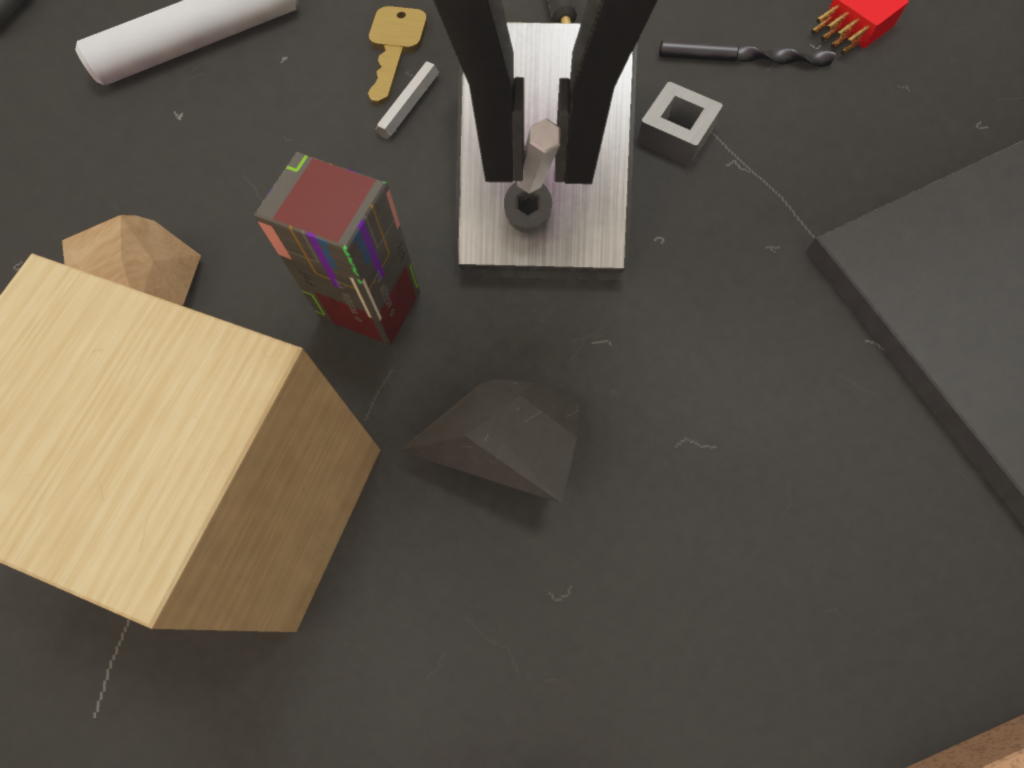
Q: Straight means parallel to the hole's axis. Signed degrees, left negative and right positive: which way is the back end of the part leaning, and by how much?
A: +6°
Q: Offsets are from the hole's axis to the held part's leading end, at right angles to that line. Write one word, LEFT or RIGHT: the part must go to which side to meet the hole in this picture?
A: LEFT
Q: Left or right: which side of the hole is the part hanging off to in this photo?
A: right
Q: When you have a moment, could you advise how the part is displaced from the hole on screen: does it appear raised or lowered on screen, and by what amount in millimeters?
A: Lowered, 1.6 mm
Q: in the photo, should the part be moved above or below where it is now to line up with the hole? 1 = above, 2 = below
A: 1
